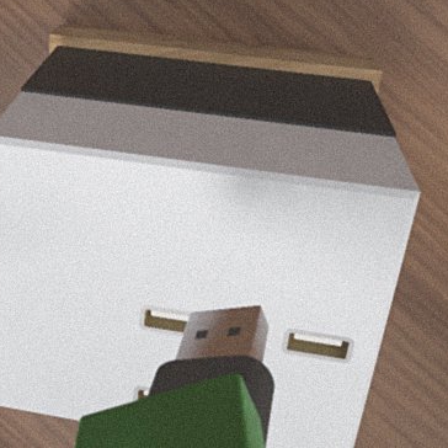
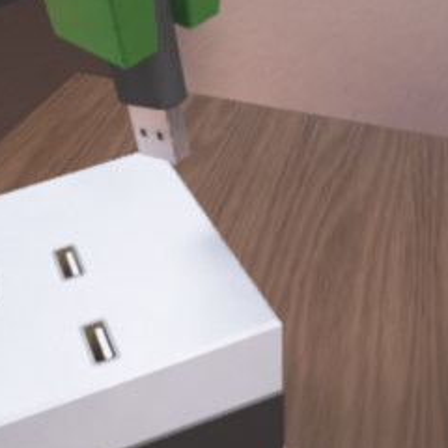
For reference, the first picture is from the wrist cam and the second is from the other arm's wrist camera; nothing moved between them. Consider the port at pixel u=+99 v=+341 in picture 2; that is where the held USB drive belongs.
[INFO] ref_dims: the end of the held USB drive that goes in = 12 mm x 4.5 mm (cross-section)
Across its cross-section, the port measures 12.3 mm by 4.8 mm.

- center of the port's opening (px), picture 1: [317, 345]
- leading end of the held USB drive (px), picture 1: [229, 318]
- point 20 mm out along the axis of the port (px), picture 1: [328, 427]
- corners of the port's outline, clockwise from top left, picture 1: [289, 332], [349, 341], [345, 359], [286, 349]
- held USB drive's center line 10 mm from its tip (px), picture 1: [217, 366]
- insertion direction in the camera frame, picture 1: [0.16, -0.36, 0.92]
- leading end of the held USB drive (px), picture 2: [164, 155]
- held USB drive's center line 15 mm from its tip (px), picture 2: [149, 85]
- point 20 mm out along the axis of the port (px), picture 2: [77, 274]
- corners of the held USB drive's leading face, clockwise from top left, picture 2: [139, 155], [154, 146], [191, 155], [176, 164]
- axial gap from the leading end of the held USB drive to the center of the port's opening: 27.0 mm
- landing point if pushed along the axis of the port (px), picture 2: [179, 251]
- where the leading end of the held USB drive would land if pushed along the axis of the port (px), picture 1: [232, 223]
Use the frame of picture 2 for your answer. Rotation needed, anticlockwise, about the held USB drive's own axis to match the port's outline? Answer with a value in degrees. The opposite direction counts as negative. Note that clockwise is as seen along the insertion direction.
-26
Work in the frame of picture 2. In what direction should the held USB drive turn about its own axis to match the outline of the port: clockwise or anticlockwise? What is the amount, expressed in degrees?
clockwise, 26 degrees
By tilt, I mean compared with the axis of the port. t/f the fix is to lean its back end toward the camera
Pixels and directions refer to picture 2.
true
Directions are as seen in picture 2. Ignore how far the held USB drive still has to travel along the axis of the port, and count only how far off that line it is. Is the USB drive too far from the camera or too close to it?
Too far from the camera, by 24.9 mm.
